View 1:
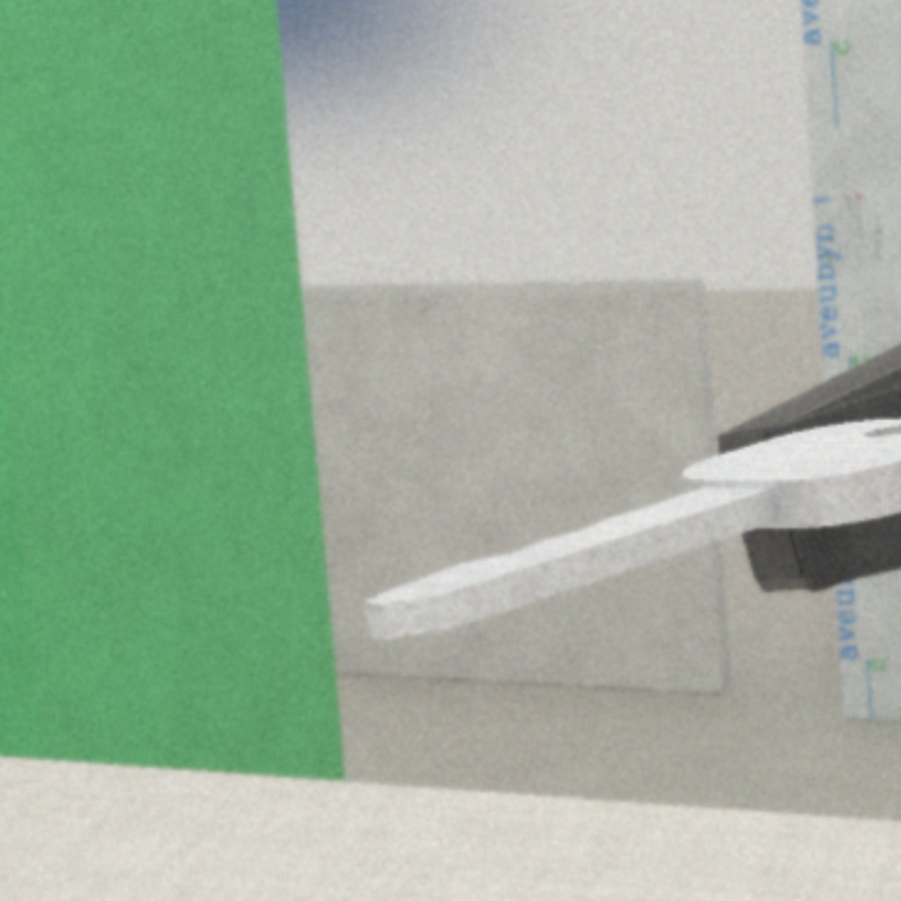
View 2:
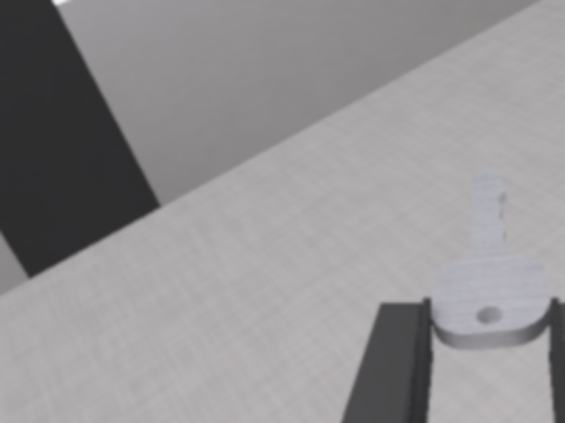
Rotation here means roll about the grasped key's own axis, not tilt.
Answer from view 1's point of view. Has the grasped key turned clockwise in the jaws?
yes

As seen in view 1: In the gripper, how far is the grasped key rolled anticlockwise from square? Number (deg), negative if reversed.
-6

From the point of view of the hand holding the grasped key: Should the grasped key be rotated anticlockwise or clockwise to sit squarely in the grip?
clockwise
